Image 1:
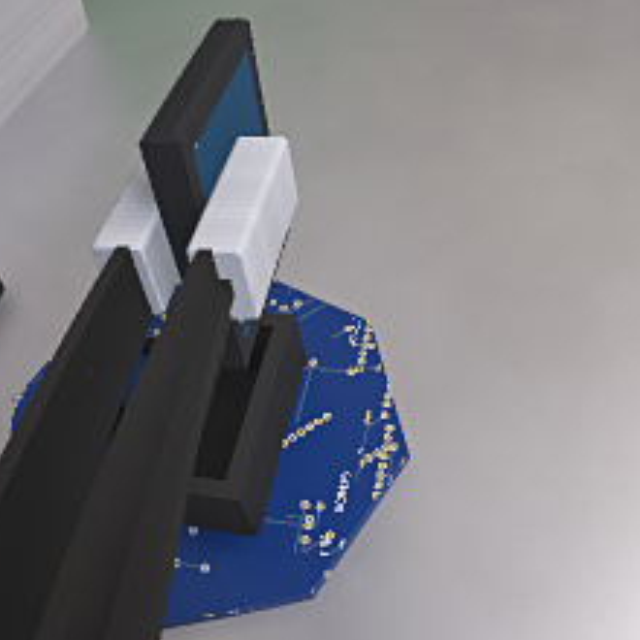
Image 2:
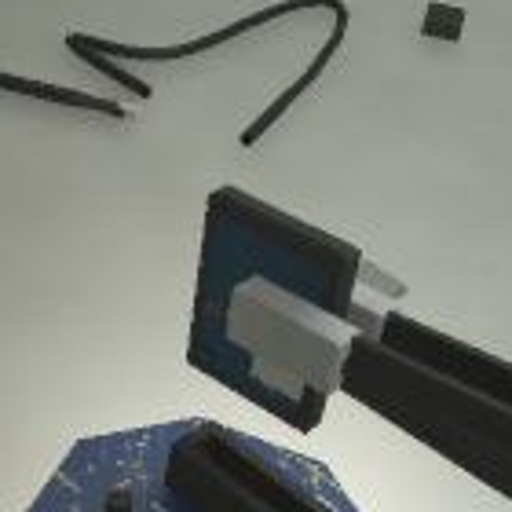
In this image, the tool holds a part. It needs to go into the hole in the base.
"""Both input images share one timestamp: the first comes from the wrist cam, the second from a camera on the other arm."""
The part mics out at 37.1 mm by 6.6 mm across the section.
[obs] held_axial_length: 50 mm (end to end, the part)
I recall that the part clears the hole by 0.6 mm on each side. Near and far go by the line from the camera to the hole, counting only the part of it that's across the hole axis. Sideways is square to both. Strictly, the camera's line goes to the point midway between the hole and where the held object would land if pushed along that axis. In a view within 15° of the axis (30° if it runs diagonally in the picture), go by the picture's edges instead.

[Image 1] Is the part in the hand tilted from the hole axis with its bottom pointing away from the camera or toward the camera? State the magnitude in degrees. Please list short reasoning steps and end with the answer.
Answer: If it were straight, the part would be seen about 44° from end-on
It's seen about 47° from end-on
Its upper end leans 47 - 44 = 3° away from the camera, so its bottom points toward the camera
=> toward, 3°

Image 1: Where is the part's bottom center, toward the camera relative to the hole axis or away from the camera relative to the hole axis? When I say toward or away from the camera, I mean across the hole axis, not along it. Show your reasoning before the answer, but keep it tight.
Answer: Image 1: bottom at (253, 298), hole at (232, 396)
Image 2: bottom at (251, 395), hole at (257, 481)
Let g be the gap along the axis, d the offset away from image 1's camera, and s the offset to the right in image 1
s ≈ 10.7 mm
In image 1 it looks 15.9 mm out along the axis: 0.63 g + 0.78 d - 0.04 s = 15.9
In image 2 it looks -7.0 mm across the axis (right is positive): -1.0 d - 0.02 s = -7.0
Solving: g = 17.5 mm, d = 6.8 mm
=> away
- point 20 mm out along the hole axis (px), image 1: (206, 332)
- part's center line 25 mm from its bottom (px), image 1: (226, 195)
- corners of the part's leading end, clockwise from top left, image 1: (263, 238), (283, 238), (243, 367), (220, 366)
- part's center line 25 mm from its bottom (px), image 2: (266, 312)
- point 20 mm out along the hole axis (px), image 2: (273, 423)
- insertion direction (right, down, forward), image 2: [-0.12, 0.76, 0.64]
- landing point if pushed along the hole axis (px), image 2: (238, 446)
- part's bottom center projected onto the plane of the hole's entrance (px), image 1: (272, 355)
